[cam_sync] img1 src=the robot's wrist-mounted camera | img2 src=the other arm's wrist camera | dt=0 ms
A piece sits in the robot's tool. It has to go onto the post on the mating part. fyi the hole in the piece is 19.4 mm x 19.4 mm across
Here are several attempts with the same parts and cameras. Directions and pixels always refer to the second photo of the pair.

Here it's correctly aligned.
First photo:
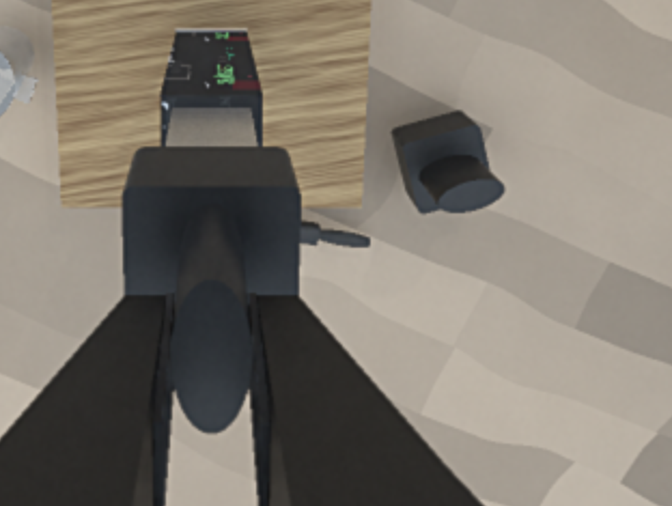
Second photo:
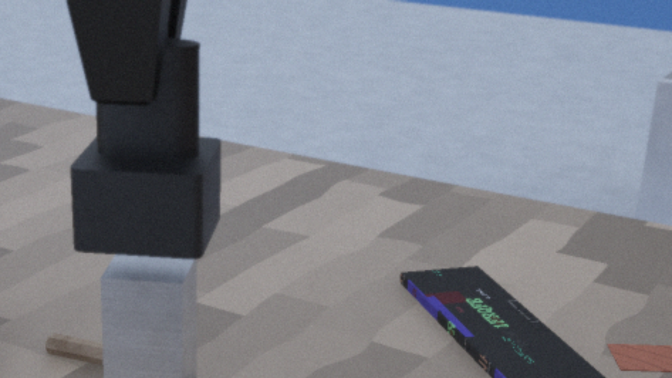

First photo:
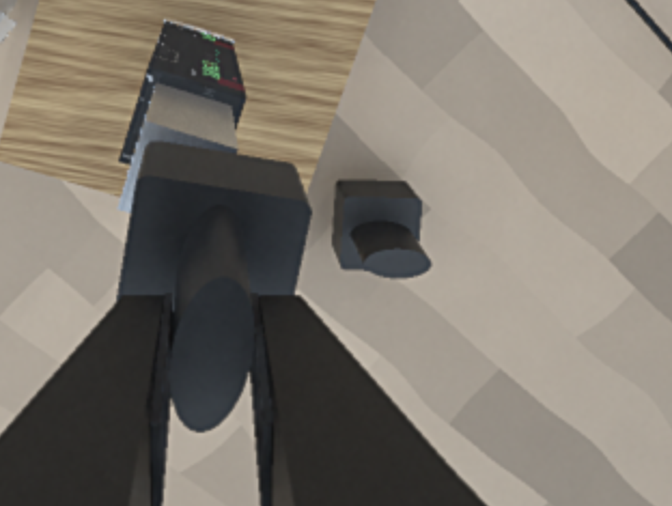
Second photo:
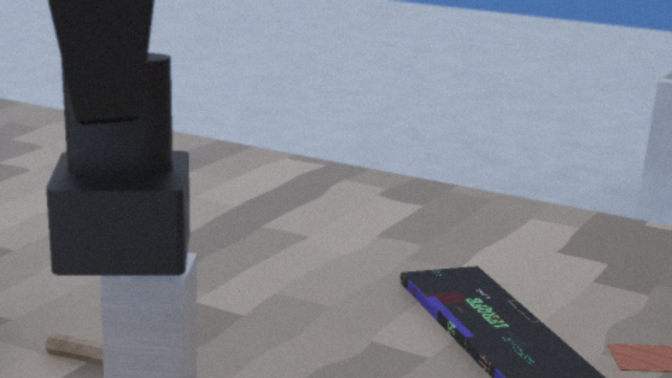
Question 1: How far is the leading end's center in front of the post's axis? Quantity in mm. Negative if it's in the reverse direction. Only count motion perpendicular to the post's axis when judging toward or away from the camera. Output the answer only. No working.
+6.6

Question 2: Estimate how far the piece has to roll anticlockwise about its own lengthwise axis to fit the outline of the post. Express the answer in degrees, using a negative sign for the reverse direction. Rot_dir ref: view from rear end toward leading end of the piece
-8

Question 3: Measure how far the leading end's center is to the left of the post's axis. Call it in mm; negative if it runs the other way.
+5.8

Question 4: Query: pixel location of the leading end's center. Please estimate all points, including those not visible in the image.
[123, 251]

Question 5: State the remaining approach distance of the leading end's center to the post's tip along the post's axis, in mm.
5.9 mm
